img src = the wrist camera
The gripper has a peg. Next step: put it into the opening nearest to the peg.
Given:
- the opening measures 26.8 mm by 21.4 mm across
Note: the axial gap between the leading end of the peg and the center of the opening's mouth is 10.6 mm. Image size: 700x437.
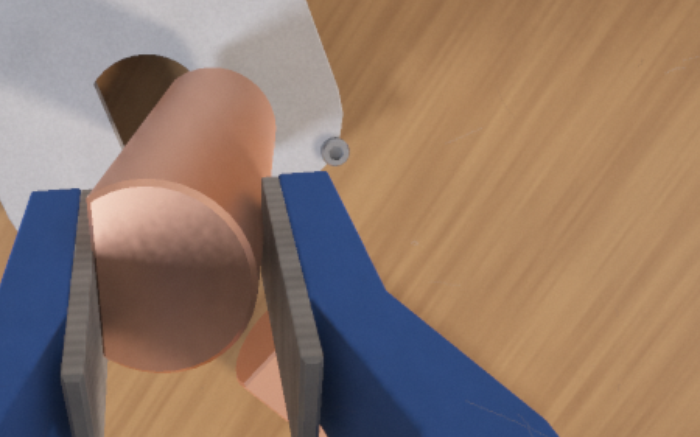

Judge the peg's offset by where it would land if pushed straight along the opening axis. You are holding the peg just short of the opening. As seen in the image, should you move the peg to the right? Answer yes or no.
No
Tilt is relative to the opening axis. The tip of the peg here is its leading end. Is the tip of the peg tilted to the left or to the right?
The tip is tilted to the right.
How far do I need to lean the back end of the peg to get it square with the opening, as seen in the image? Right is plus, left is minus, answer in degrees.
10°
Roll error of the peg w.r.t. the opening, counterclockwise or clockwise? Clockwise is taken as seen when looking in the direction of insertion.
Clockwise
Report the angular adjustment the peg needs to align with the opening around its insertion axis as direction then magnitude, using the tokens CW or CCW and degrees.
CCW 18
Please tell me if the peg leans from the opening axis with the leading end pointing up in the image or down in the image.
Up
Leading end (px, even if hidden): (213, 127)
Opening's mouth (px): (147, 115)
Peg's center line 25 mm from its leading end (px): (197, 166)
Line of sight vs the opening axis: 13°
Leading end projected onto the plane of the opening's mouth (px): (210, 115)
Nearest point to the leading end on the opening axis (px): (146, 127)
